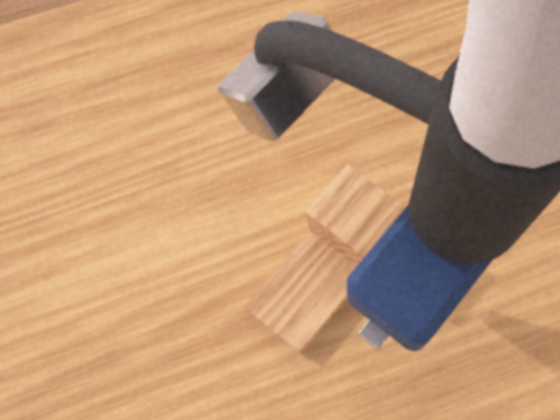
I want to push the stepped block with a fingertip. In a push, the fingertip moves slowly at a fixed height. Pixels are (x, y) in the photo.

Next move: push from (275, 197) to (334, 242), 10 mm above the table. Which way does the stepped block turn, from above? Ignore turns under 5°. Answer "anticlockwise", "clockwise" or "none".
none
